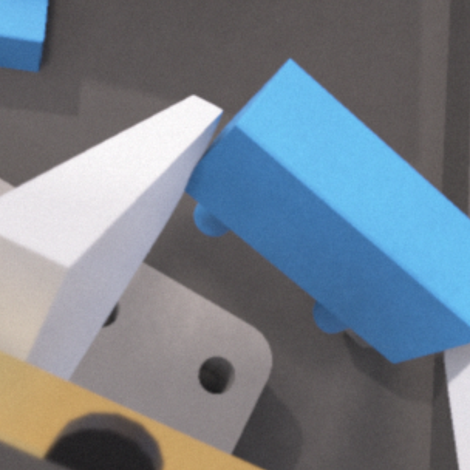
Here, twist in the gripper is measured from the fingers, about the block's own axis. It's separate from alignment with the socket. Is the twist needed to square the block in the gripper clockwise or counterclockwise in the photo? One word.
counterclockwise

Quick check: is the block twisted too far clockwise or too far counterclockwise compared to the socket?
clockwise

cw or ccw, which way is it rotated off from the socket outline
cw

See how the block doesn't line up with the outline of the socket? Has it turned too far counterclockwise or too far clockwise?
clockwise

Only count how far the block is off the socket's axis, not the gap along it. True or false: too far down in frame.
False

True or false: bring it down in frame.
True

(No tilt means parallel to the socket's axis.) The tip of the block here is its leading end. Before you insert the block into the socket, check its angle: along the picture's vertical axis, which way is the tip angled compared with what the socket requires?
Up

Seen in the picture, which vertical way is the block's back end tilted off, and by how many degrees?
Down, 2°

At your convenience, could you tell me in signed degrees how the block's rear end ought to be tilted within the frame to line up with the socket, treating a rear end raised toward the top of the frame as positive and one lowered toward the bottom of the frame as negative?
+2°

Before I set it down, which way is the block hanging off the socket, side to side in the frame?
Right

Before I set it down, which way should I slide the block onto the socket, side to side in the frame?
Left

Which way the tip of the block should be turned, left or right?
It should be turned to the right.
